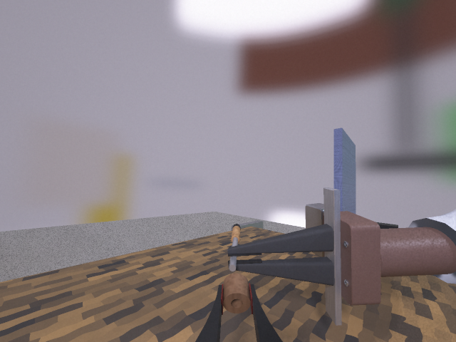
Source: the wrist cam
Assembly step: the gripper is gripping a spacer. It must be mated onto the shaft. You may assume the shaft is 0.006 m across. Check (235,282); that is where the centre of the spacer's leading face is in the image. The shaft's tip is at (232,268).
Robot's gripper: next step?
Swing the spacer's tail end 6° to the left and 14° nearer to the camera, pivoting on its leading end. Move the spacer 4 mm to the left and 3 mm further from the camera. Then push it straight on.
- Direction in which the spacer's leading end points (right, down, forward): [0.00, -0.30, 0.95]
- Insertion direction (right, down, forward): [0.08, -0.05, 1.00]
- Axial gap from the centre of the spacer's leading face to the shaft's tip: 23 mm
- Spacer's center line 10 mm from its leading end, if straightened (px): (235,291)
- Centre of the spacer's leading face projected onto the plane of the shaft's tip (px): (236,265)
